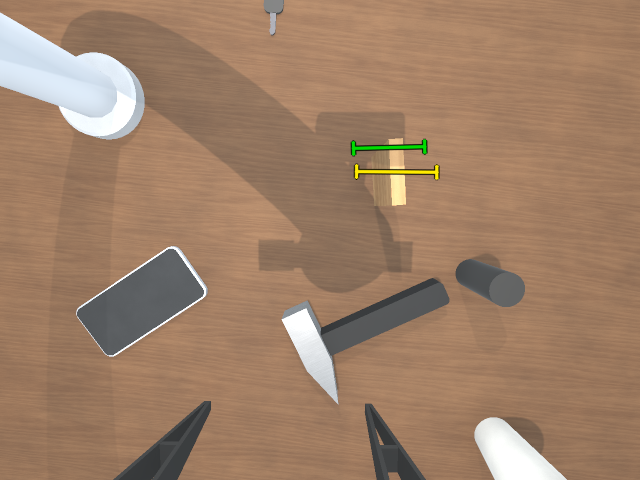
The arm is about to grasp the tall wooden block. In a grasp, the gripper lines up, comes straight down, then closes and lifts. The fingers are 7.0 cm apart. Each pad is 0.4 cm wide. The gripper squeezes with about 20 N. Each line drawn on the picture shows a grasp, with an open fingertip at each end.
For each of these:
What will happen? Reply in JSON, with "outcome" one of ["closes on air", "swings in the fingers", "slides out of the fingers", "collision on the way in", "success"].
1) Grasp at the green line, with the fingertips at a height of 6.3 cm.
{"outcome": "success"}
